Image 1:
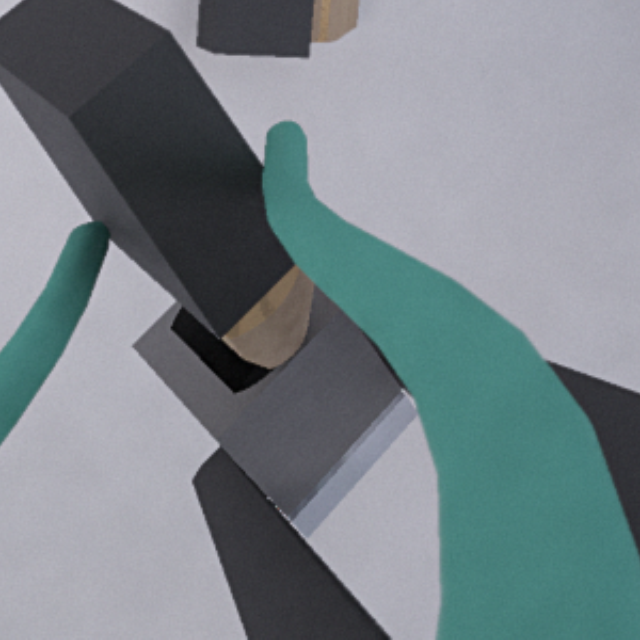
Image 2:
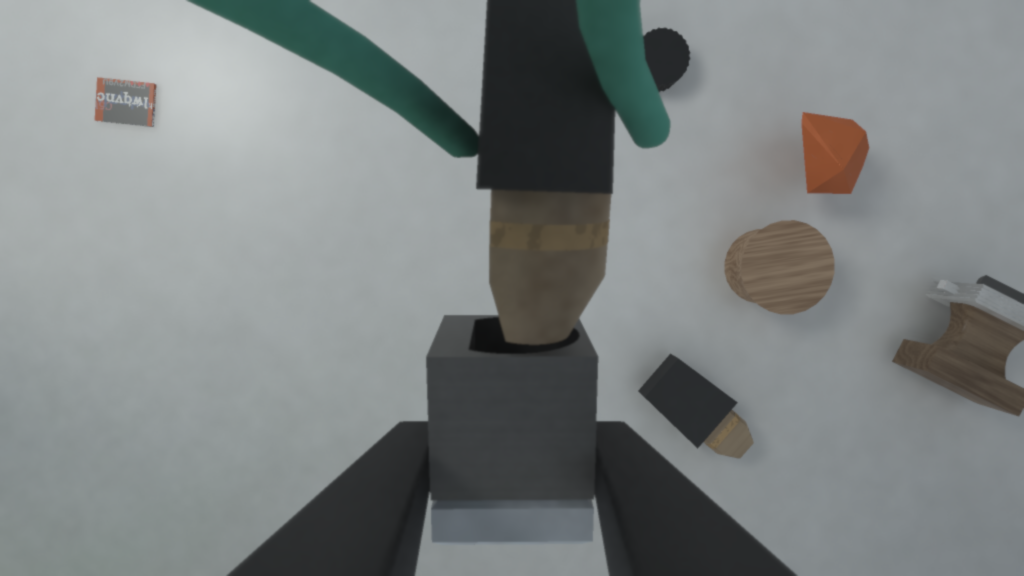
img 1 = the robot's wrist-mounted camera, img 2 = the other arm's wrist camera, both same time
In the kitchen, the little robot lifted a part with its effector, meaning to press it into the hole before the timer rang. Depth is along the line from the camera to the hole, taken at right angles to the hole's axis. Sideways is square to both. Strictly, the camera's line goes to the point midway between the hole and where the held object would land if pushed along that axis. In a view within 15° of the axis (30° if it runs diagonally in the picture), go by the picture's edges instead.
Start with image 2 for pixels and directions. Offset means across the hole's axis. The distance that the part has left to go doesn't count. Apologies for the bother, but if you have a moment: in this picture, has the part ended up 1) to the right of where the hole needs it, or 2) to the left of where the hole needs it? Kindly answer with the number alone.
1
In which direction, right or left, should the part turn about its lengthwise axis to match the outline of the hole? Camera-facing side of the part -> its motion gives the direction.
left
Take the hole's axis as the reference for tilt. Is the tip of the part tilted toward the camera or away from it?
away
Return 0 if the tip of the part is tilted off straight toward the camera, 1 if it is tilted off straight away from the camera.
1
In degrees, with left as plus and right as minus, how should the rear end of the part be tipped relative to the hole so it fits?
+2°
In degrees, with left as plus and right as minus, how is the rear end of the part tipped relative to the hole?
-2°
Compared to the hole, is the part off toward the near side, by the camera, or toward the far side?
Toward the near side, 8.7 mm.
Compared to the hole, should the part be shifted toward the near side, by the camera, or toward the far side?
Toward the far side, 8.7 mm.
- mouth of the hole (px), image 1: (233,326)
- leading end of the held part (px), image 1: (267,331)
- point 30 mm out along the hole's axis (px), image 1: (145,218)
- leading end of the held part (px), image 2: (528,331)
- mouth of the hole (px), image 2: (511,333)
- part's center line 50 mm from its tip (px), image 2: (542,19)
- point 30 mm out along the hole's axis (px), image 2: (511,171)
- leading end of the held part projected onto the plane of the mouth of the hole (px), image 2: (527,346)
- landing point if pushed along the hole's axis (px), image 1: (274,341)
